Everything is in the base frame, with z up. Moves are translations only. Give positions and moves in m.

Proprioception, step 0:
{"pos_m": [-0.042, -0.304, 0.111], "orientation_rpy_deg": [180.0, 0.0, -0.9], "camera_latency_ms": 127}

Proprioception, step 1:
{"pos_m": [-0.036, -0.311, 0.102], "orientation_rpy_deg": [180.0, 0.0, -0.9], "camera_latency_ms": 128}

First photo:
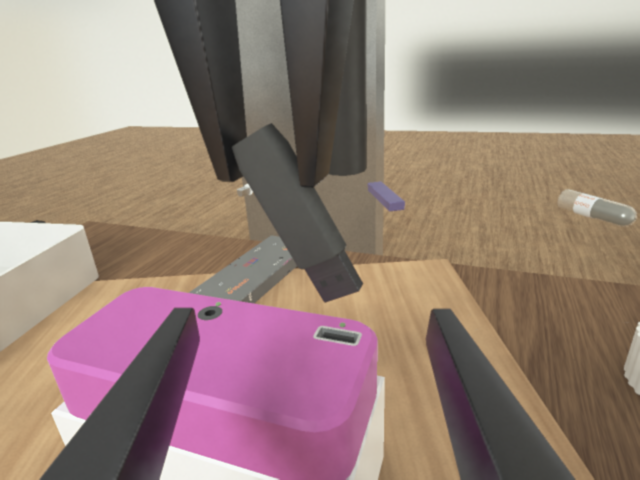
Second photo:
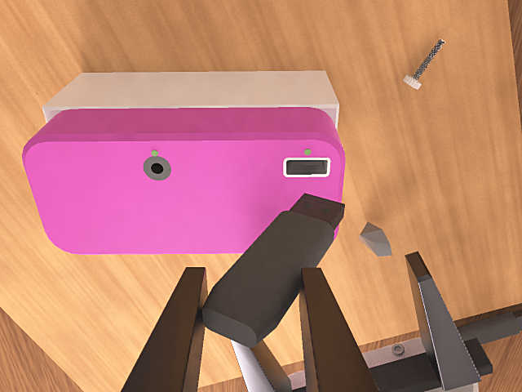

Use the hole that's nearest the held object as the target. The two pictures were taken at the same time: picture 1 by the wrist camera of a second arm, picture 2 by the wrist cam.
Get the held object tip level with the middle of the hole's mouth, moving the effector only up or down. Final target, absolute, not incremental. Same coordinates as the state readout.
[-0.036, -0.311, 0.085]
